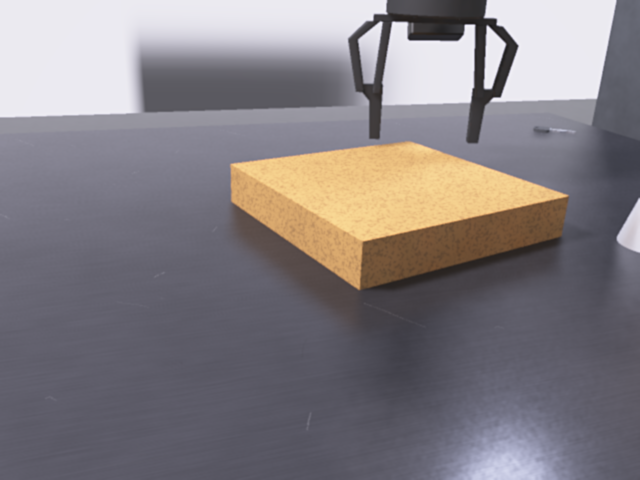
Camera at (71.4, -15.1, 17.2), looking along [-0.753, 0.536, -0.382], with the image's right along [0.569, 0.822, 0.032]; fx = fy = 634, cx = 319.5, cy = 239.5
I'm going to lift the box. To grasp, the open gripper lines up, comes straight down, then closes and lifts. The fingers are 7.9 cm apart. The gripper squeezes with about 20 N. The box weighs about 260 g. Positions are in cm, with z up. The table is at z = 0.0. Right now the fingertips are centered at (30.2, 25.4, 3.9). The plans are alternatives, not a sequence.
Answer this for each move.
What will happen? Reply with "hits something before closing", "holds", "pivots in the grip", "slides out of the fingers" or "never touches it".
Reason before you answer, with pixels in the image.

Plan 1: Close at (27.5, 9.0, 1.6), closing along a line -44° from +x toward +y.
Open fingertips: (236, 197) and (262, 169)
Their height above the table: 1.6 cm
Way in: clear.
The fingers overlap it by 1.6 cm from their tips.
They meet a corner or a slope.
That's too steep for friction to hold.
Answer: slides out of the fingers

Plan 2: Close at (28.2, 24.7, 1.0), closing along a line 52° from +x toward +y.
Open fingertips: (357, 164) and (441, 168)
Their height above the table: 1.0 cm
Way in: clear.
The fingers overlap it by 2.2 cm from their tips.
They meet a corner or a slope.
That's too steep for friction to hold.
Answer: slides out of the fingers
